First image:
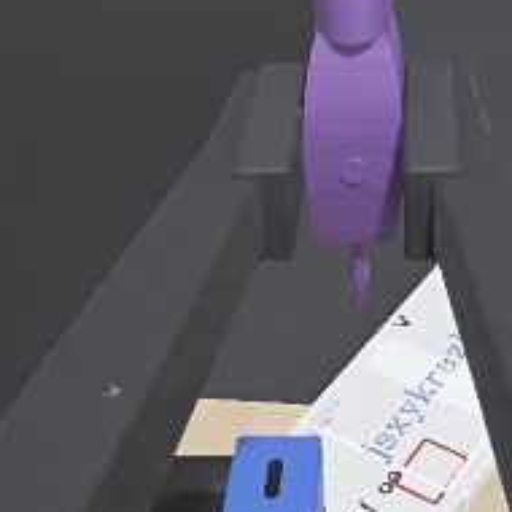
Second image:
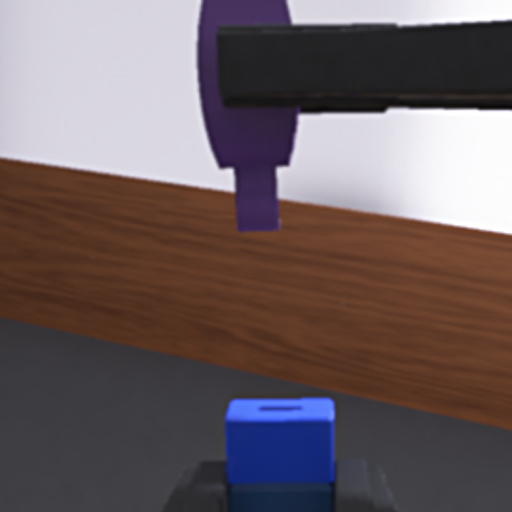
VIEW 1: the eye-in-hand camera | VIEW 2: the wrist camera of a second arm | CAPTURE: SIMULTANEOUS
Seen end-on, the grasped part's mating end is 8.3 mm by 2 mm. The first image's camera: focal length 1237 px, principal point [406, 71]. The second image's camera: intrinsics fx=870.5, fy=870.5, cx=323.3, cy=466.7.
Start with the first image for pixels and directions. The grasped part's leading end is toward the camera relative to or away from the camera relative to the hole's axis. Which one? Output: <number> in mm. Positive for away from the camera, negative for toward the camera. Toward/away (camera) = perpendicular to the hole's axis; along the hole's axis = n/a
2.6
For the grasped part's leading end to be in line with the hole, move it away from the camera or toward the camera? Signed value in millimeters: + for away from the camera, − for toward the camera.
-2.6
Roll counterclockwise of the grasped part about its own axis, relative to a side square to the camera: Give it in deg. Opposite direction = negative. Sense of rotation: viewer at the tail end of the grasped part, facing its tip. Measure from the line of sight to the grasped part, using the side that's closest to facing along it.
-3
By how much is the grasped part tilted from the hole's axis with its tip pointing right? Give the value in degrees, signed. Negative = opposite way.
0
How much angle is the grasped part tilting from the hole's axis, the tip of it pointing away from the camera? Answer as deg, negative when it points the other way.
-1
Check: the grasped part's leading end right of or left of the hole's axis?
right
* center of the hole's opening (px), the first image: [273, 478]
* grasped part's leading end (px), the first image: [360, 289]
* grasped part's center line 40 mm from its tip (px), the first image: [354, 35]
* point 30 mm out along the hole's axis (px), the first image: [262, 316]
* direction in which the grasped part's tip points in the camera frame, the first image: [0.01, 0.92, 0.40]
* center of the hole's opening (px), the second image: [280, 408]
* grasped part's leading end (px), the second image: [258, 231]
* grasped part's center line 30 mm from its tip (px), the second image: [249, 61]
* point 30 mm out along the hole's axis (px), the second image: [275, 246]
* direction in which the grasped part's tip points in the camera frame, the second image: [0.03, 0.95, 0.32]
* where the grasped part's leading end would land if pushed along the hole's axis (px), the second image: [263, 390]
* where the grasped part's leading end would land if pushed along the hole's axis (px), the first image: [365, 459]
